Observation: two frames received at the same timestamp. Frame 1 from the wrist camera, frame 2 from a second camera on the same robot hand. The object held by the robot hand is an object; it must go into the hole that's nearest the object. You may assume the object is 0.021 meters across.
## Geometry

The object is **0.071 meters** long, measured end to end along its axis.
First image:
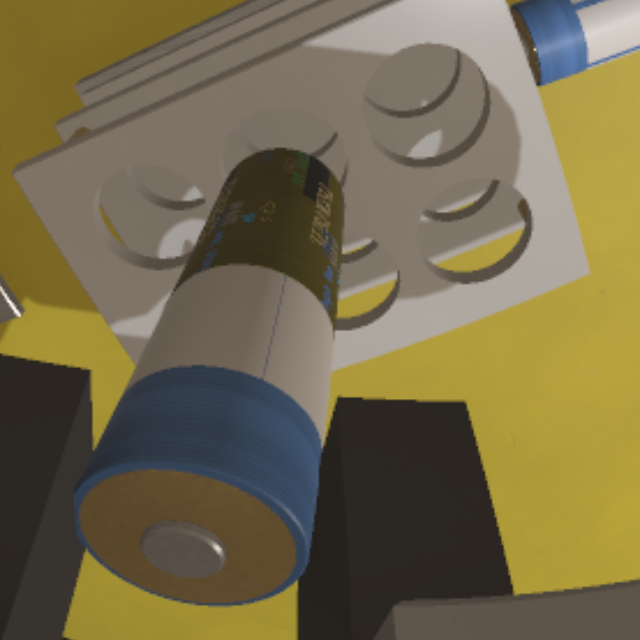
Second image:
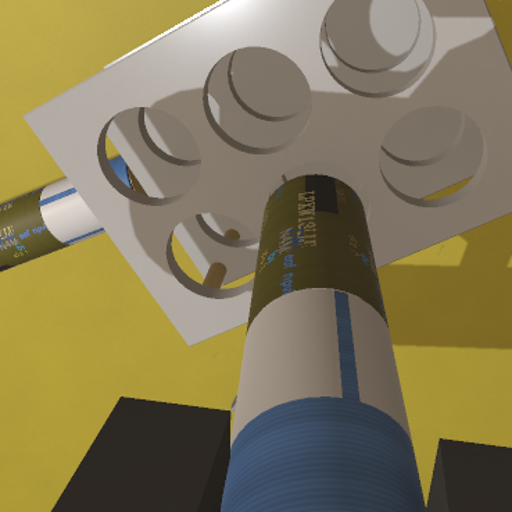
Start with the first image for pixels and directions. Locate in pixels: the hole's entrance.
[283, 167]

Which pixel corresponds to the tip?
[282, 205]

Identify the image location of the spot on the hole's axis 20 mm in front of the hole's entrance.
[279, 221]

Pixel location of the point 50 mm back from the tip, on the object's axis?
[228, 400]

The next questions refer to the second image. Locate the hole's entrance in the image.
[318, 210]

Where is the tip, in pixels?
[314, 220]

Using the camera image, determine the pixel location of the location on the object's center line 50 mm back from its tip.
[320, 414]

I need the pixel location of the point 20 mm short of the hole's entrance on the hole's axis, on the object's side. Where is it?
[313, 255]

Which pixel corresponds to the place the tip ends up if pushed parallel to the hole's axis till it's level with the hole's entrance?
[317, 200]

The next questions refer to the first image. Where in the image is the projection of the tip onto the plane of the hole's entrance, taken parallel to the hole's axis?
[284, 180]

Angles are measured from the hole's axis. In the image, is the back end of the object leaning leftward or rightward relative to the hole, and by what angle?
Leftward, 4.3°

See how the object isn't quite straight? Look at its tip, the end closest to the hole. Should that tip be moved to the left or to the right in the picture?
Left

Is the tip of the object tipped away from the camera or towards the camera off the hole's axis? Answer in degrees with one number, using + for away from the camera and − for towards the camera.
2.3

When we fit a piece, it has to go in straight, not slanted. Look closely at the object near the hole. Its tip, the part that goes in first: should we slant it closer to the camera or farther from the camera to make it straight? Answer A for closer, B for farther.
A

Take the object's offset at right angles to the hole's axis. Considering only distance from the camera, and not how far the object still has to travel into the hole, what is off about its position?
It is too far from the camera

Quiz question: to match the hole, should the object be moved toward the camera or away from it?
Toward it
